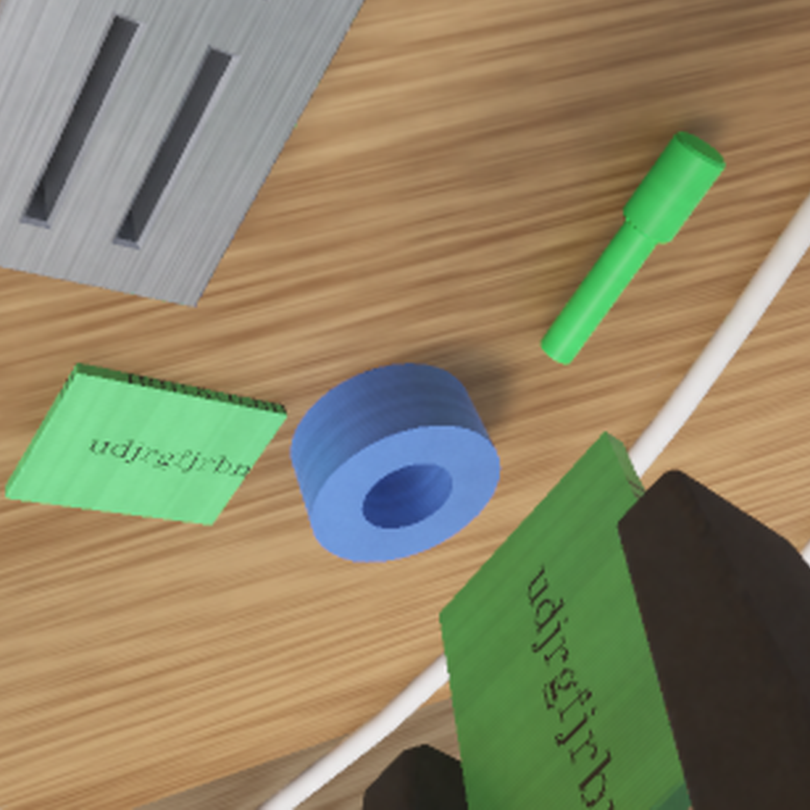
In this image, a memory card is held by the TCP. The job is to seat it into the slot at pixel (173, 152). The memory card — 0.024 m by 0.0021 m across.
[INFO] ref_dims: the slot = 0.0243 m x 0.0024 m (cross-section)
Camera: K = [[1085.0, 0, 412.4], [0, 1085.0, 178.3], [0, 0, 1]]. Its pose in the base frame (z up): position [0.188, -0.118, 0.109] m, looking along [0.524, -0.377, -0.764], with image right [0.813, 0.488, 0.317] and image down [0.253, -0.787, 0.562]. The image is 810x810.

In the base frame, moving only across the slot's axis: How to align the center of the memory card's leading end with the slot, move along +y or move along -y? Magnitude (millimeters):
+y, 5 mm
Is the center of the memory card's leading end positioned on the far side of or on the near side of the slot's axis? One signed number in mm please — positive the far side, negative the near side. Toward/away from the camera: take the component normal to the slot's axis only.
25
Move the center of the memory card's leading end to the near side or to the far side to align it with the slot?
Near side
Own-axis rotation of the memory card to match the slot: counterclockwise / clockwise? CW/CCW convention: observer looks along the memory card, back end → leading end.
Counterclockwise
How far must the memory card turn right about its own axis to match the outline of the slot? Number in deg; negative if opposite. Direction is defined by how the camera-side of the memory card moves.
-10
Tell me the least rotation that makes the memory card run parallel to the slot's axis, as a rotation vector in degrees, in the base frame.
[7, 19, 0]
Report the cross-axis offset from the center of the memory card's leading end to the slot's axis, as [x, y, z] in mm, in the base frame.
[-30.5, 5.1, 0.0]
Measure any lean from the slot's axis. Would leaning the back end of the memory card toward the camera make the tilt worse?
Yes
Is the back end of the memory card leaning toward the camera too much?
Yes
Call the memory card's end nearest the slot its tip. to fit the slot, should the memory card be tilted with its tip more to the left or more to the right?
left
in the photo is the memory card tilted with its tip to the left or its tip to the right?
right
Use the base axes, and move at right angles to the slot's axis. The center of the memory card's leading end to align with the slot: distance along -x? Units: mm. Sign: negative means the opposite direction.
30
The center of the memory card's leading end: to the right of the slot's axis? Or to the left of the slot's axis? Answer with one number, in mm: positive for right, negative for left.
18
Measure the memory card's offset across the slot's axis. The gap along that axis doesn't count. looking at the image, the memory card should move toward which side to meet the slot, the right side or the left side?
the left side
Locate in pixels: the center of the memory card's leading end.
x=527, y=528
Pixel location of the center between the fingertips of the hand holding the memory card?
x=569, y=667
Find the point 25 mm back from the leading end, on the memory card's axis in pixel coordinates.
x=595, y=762
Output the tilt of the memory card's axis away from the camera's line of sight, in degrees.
40 degrees
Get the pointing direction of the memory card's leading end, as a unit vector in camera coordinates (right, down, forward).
[-0.09, -0.35, 0.93]
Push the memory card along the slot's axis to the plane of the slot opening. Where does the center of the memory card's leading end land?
x=393, y=254
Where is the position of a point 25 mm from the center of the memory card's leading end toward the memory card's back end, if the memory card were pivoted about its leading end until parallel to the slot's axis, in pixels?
x=663, y=803
